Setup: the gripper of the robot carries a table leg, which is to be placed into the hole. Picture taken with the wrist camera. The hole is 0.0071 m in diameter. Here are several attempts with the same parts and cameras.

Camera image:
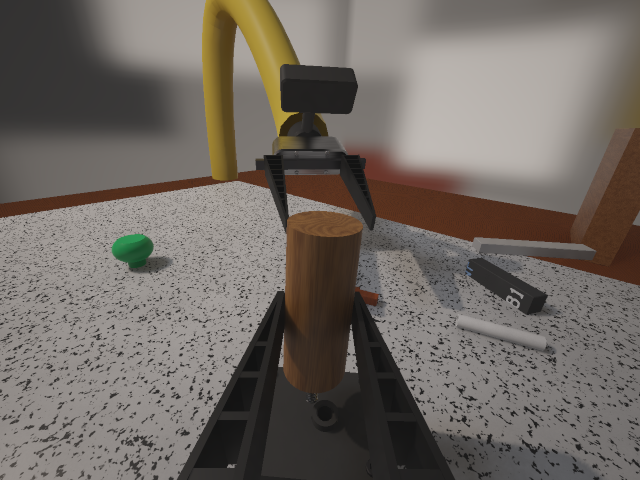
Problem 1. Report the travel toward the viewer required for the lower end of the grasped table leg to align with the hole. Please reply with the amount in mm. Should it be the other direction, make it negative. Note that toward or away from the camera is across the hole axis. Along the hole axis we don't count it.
+4.1

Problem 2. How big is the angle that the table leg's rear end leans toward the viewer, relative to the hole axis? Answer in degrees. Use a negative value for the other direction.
-1

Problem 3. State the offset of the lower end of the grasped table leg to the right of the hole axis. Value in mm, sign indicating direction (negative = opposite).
-6.7

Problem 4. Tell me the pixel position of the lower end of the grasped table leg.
(311, 397)

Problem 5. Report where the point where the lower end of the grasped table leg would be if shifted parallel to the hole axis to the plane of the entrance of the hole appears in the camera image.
(311, 403)

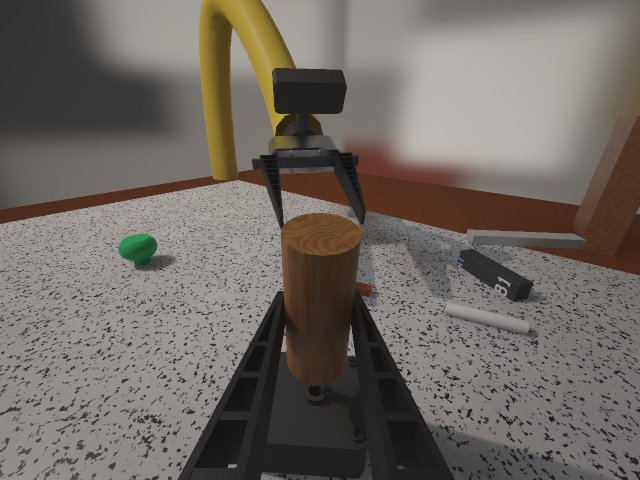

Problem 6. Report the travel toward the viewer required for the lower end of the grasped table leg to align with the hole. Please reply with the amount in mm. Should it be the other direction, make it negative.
-0.1

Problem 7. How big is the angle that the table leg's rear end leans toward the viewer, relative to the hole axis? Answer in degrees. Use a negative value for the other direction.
+9

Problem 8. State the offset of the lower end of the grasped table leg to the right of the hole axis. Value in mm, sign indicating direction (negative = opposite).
0.0

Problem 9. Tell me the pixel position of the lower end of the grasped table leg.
(315, 381)

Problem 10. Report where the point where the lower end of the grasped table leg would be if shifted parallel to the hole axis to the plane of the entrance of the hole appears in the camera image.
(315, 389)
